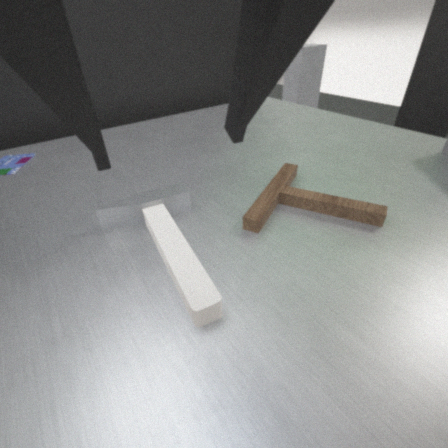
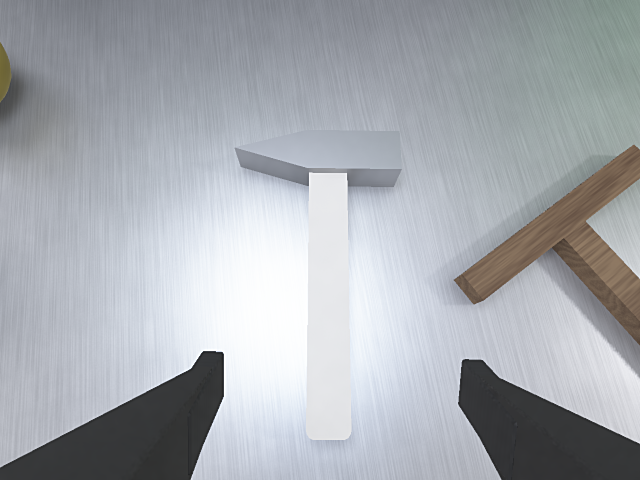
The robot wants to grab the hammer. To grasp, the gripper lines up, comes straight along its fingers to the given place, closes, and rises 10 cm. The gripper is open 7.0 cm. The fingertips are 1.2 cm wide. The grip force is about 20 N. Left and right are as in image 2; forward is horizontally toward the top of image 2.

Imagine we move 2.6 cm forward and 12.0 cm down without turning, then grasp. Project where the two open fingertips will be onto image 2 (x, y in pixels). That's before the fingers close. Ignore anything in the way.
(266, 327) and (385, 331)

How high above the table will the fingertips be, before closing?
0.7 cm

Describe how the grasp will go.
It swings in the fingers, since they grip too far from its center of mass.

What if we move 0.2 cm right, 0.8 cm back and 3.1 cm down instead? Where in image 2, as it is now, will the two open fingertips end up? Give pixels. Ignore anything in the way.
(245, 397) and (439, 403)

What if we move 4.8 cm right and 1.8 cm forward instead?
(384, 313) and (606, 321)

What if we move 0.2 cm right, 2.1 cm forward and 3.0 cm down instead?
(247, 316) and (431, 322)

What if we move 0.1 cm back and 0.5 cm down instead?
(227, 377) and (454, 384)

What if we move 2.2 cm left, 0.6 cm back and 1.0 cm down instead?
(158, 395) and (381, 402)

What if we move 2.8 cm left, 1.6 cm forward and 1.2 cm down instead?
(149, 324) and (359, 331)

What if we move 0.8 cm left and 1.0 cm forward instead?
(198, 339) and (428, 346)
